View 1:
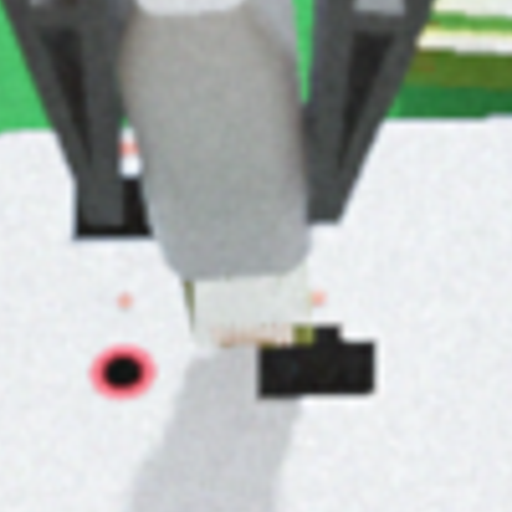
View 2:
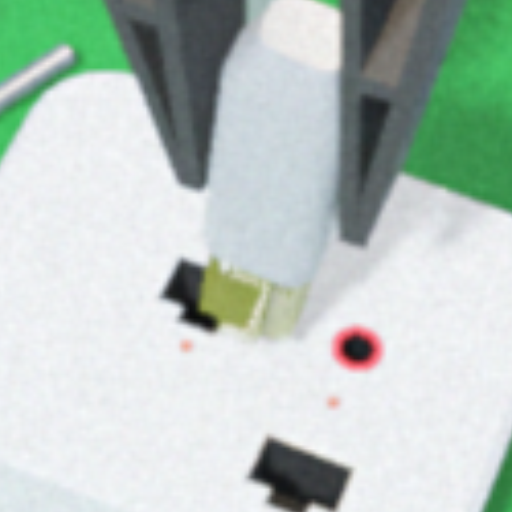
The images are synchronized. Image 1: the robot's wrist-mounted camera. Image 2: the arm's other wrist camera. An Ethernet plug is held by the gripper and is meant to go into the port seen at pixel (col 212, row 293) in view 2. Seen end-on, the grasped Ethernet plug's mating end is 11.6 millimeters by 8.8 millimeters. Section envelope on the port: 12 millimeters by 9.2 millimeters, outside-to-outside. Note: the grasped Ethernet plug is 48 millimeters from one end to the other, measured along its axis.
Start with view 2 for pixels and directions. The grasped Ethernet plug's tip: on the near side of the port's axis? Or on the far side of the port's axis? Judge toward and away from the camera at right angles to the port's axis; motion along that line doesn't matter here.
near side
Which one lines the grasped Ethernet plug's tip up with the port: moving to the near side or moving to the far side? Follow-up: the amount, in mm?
far side, 4.9 mm
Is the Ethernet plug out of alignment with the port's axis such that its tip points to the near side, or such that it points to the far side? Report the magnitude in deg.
0°
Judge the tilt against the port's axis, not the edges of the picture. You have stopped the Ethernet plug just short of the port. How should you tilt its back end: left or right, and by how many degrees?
Left, 4°
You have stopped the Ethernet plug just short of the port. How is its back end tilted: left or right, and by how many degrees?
Right, 4°
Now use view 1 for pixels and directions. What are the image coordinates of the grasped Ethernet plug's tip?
(253, 318)
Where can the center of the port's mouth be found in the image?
(319, 369)
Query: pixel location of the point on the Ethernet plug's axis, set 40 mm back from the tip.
(205, 45)
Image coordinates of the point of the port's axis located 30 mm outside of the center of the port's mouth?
(319, 178)
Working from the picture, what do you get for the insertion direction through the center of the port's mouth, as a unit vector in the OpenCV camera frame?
[0.05, 0.37, 0.93]
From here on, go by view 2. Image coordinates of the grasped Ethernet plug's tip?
(253, 307)
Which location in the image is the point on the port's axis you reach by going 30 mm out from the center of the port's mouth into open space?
(217, 141)
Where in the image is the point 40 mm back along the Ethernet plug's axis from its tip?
(297, 89)
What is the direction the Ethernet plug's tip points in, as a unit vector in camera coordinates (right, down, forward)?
[-0.13, 0.35, 0.93]
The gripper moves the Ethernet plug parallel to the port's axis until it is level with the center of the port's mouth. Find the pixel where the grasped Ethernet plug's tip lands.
(251, 329)
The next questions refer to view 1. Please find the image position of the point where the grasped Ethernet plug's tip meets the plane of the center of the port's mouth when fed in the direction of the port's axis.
(254, 346)
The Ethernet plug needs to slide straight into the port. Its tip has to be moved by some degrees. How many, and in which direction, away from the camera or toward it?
2 degrees, toward the camera.
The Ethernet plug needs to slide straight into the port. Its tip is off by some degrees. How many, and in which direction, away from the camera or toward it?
2 degrees, away from the camera.
